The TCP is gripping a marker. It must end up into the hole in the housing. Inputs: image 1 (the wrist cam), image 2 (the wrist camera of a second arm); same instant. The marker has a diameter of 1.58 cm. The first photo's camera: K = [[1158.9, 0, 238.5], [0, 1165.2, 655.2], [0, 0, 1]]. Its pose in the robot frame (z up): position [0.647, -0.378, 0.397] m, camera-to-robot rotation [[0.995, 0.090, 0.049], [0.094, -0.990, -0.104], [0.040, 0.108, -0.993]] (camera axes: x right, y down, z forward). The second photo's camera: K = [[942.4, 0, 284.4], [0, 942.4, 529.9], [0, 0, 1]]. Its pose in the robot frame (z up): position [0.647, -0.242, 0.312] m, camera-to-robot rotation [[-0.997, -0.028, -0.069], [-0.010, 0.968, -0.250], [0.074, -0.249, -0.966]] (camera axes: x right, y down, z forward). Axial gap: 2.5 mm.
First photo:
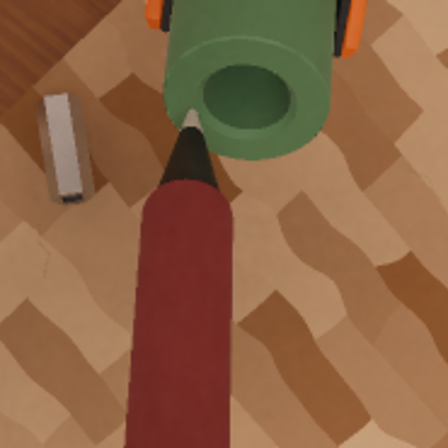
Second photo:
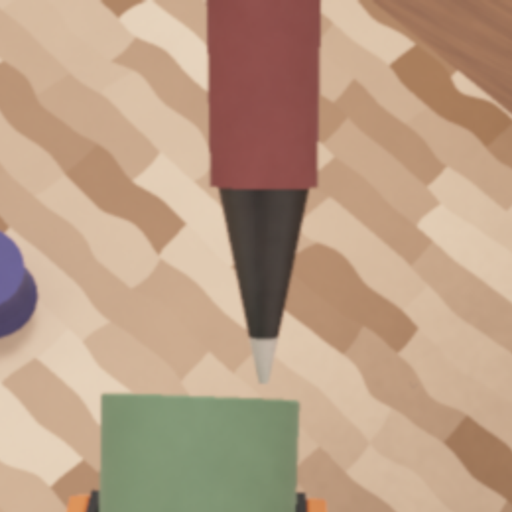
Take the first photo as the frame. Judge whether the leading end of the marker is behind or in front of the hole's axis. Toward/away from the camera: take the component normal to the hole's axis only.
behind

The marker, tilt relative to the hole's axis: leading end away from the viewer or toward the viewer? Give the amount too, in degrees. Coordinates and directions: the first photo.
away, 15°

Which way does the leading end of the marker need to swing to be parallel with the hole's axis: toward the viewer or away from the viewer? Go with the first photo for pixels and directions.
toward

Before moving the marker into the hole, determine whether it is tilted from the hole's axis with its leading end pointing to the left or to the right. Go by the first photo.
left

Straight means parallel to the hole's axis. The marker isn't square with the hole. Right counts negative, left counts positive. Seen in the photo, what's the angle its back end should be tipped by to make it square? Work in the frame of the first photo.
2°
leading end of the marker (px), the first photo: [192, 112]
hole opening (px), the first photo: [246, 103]
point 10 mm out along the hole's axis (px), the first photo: [242, 149]
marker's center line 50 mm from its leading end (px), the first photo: [183, 304]
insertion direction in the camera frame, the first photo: [0.07, -0.96, 0.28]
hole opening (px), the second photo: [201, 396]
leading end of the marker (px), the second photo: [263, 382]
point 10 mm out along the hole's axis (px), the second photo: [203, 331]
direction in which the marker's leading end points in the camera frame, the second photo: [-0.01, 0.92, 0.38]
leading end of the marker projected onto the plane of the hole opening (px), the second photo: [263, 398]
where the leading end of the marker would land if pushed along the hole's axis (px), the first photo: [193, 101]

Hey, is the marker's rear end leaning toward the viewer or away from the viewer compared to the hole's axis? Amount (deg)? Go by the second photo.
toward, 15°

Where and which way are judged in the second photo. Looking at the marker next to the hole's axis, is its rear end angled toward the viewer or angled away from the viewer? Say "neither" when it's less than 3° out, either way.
toward
